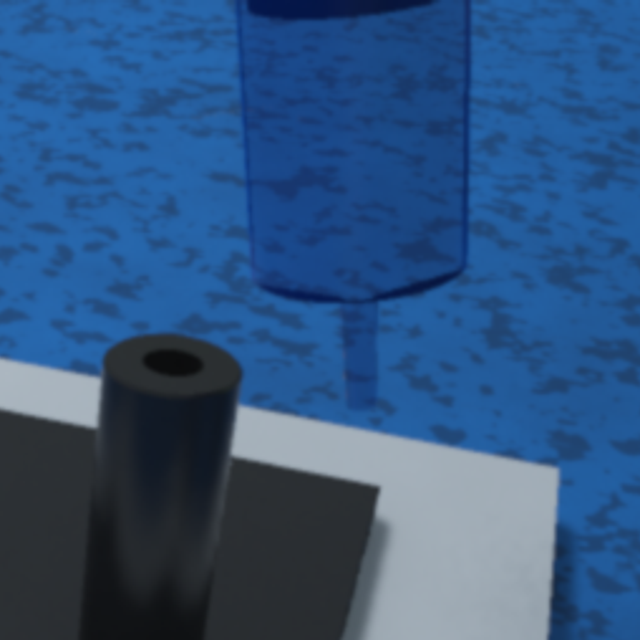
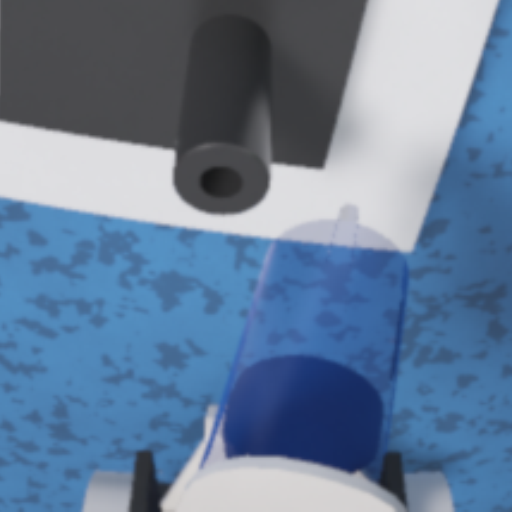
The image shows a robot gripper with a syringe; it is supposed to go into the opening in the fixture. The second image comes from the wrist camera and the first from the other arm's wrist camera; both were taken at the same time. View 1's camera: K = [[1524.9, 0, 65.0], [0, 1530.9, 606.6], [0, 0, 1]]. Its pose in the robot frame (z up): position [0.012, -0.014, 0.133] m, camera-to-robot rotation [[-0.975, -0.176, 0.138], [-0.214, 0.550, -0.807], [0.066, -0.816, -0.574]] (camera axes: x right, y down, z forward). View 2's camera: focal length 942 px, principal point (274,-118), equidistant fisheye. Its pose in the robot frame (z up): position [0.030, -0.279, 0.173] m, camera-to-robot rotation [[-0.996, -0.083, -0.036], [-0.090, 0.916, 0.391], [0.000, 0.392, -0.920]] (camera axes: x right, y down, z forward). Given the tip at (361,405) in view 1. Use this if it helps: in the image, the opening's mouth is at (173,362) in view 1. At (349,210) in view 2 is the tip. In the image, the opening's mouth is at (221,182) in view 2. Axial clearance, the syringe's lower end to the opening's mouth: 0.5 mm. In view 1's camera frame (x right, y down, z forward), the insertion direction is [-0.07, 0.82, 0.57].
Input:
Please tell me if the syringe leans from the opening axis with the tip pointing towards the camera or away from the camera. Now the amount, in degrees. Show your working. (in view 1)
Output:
If it were straight, the syringe would be seen about 64° from end-on
It's seen about 66° from end-on
Its tail end leans 66 - 64 = 2° away from the camera, so its tip points towards the camera
=> towards, 2 deg
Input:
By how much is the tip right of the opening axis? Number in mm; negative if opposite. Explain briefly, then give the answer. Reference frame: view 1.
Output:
Tip at (361,405), opening at (173,362)
Gap along the axis ≈ 0.5 mm
Pushed straight in, it lands at (360,409)
Its miss has a component of 192.1 px right
Scale that way ≈ 8.86 px/mm
Offset = 192.1 / 8.86 = 21.7 mm
=> 21.7
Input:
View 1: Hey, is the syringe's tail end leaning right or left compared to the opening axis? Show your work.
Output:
Tip at (361,405)
30 mm back along its center line: (355,131)
If it were straight, that would be at (414,136)
The difference has a component of 58.6 px left
At about 10.05 px/mm, that's 58.6 / 10.05 = 5.8 mm
Its tail end leans asin(5.8 / 30) = 11° that way, so its tip points right
=> left
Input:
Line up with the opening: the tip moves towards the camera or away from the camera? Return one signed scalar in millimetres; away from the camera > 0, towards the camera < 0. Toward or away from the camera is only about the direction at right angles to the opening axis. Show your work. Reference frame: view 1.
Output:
View 1: tip at (361,405), opening at (173,362)
View 2: tip at (349,210), opening at (221,182)
Let g be the gap along the axis, d the offset away from view 1's camera, and s the offset to the right in view 1
s ≈ 21.7 mm
In view 1 it looks -2.4 mm out along the axis: 0.9 g + 0.43 d - 0.03 s = -2.4
In view 2 it looks 3.6 mm out along the axis: 0.66 g - 0.75 d - 0.02 s = 3.6
Solving: g = 0.4 mm, d = -5.0 mm
=> 5.0
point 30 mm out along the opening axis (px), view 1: (203,100)
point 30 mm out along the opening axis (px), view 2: (211,319)
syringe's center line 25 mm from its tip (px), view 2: (328,314)
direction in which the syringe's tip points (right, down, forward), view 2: [0.19, -0.33, 0.92]
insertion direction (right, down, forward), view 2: [0.00, -0.39, 0.92]
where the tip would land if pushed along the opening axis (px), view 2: (349,209)
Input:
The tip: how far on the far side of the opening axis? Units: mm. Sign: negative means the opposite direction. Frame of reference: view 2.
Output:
6.6
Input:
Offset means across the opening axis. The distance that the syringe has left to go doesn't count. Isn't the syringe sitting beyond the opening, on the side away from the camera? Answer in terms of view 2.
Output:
Yes
